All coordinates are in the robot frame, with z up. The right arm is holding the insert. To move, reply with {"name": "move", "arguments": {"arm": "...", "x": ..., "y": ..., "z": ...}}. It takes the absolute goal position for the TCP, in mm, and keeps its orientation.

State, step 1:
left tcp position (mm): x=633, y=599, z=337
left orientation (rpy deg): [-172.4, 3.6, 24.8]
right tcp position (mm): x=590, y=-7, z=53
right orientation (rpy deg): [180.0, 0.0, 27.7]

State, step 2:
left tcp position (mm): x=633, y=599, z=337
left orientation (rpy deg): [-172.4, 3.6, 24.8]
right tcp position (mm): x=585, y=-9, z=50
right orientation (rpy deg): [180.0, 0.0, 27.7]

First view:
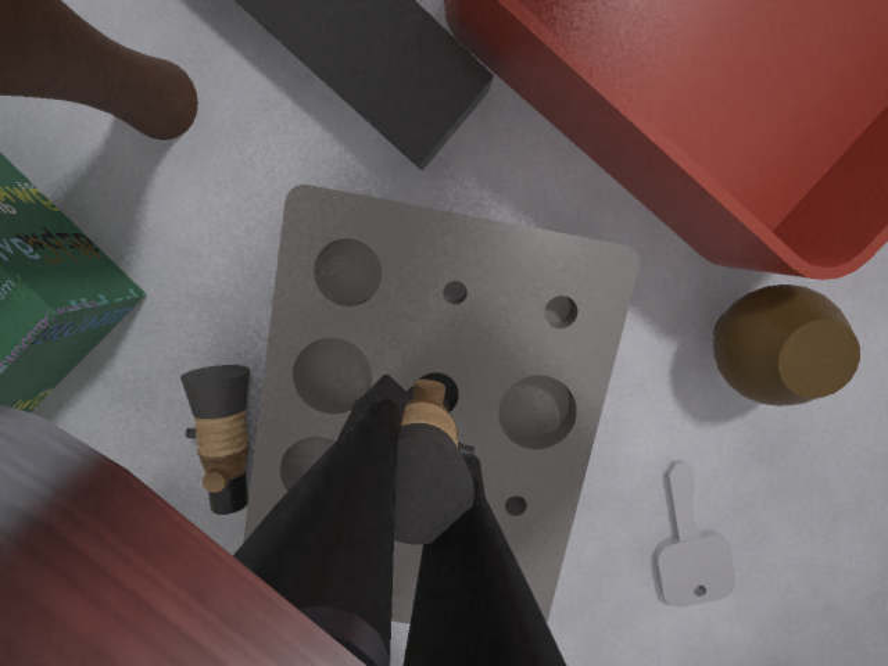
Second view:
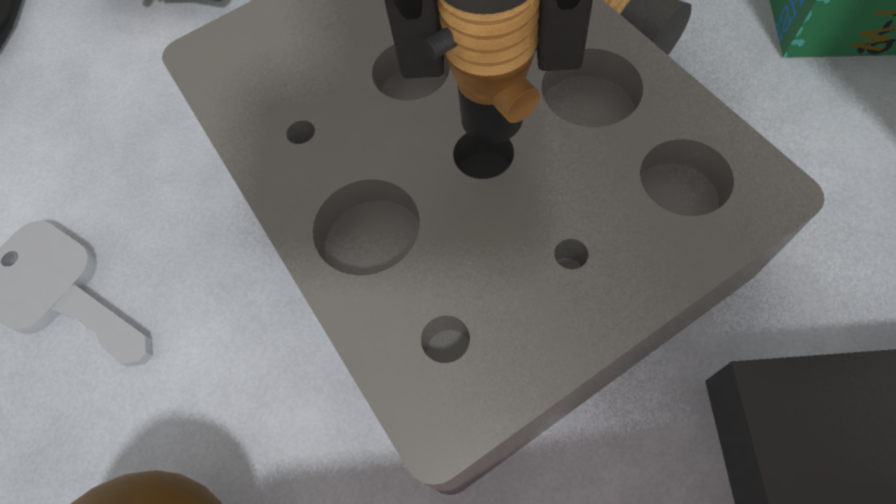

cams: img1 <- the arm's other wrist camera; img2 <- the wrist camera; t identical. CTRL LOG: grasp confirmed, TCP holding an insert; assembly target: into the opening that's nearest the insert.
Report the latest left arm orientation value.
[-172.4, 3.6, 24.8]
